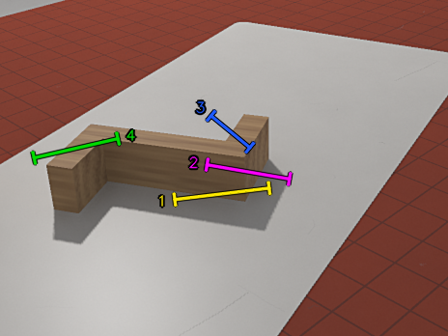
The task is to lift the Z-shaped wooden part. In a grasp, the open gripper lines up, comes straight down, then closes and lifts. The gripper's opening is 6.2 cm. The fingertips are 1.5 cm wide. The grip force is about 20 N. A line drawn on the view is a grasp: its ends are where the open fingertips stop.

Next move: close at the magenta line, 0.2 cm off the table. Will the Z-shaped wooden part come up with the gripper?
Yes.
